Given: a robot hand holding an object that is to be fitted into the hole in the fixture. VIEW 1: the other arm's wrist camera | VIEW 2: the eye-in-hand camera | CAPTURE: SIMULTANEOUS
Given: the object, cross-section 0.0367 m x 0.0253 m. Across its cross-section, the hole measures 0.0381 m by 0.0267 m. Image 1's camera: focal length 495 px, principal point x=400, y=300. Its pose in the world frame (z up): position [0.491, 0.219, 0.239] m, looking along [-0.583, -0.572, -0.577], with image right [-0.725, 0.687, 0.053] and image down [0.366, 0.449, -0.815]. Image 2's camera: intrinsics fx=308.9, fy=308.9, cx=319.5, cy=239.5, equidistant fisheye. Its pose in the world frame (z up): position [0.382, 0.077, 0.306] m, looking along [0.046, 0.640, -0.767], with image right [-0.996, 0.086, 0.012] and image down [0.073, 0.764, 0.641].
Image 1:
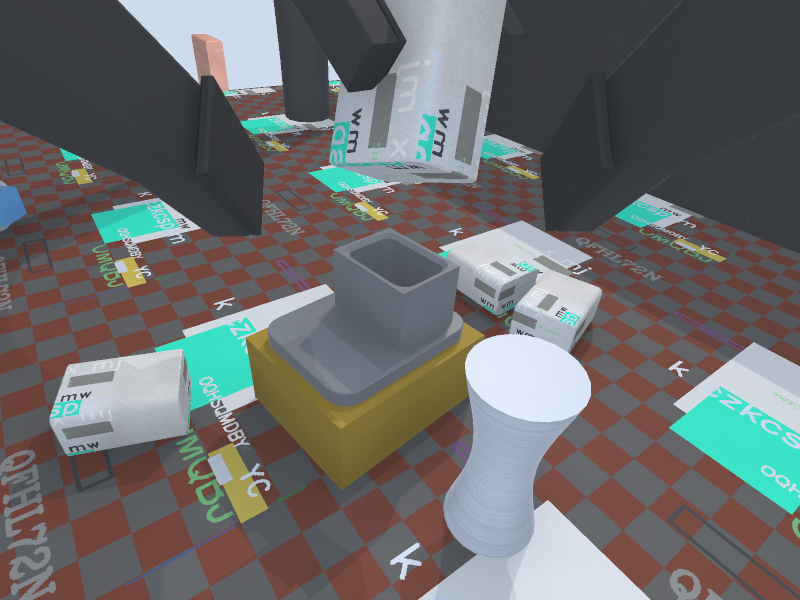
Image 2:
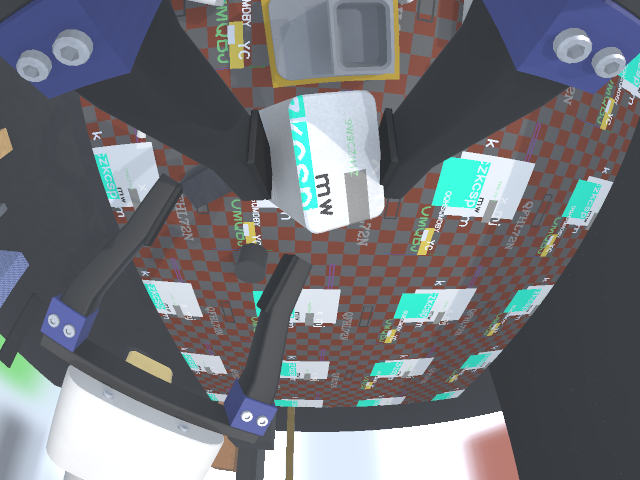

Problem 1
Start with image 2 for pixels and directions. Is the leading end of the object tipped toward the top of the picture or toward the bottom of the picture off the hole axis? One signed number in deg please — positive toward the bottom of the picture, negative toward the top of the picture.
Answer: +19

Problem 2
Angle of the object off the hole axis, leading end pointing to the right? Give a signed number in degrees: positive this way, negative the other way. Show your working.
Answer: Leading end at x=285, y=151
30 mm back along its center line: x=314, y=156
If it were straight, that would be at x=278, y=188
The difference has a component of 36.6 px to the right
At about 3.1 px/mm, that's 36.6 / 3.1 = 11.8 mm
Its tail end leans asin(11.8 / 30) = 23° that way, so its leading end points to the left
=> -23

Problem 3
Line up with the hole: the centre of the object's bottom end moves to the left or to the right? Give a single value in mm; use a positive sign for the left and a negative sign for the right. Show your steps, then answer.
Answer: Leading end at x=285, y=151, hole at x=363, y=34
Gap along the axis ≈ 61.5 mm
Pushed straight in, it lands at x=294, y=110
Its miss has a component of 68.1 px to the left
Scale that way ≈ 1.8 px/mm
Offset = 68.1 / 1.8 = 37.8 mm
=> -37.8

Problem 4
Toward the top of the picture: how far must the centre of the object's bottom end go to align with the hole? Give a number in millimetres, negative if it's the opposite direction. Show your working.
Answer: Leading end at x=285, y=151, hole at x=363, y=34
Gap along the axis ≈ 61.5 mm
Pushed straight in, it lands at x=294, y=110
Its miss has a component of 77.0 px toward the bottom of the picture
Scale that way ≈ 1.69 px/mm
Offset = 77.0 / 1.69 = 45.6 mm
=> +45.6

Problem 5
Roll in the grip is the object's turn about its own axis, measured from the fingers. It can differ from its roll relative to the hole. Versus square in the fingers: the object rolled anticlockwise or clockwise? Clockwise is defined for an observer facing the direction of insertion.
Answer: anticlockwise

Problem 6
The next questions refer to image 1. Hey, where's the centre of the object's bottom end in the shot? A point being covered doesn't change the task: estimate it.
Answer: x=400, y=173

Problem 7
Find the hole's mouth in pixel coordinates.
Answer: x=395, y=257

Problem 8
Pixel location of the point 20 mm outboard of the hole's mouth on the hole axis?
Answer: x=398, y=216

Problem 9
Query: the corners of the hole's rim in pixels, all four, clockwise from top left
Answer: x=345, y=250, x=389, y=232, x=447, y=265, x=403, y=286

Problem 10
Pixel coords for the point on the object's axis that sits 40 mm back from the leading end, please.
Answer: x=423, y=22

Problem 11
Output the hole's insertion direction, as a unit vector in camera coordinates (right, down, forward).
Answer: [-0.05, 0.81, 0.58]

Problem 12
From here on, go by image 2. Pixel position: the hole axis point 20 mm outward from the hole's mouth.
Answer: x=368, y=36

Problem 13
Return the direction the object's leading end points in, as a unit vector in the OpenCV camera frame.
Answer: [-0.40, -0.30, 0.86]

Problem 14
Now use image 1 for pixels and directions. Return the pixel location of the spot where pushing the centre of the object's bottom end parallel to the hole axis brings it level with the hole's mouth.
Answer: x=390, y=344

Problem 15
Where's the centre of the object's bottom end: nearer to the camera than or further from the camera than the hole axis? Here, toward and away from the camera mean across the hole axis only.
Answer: nearer

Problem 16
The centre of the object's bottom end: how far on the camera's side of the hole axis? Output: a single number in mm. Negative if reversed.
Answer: +59.3

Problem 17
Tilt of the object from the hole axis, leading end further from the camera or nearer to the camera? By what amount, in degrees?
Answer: nearer, 30°

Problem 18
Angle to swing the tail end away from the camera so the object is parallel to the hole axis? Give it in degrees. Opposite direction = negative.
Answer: -30
